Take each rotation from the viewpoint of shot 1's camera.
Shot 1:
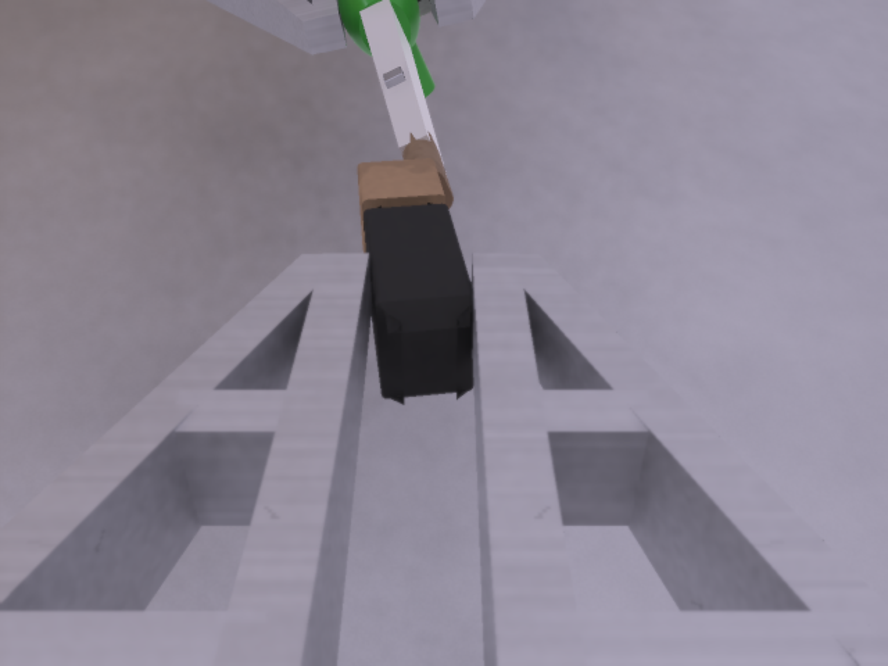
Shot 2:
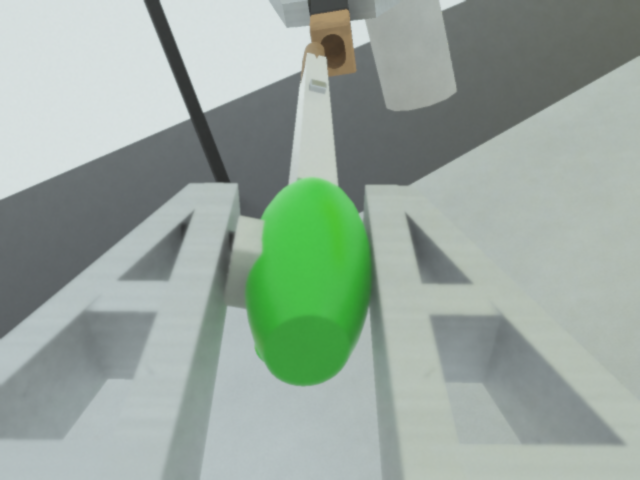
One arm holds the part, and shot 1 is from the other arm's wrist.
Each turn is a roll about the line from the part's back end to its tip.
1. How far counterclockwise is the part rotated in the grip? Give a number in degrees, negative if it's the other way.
+13.1
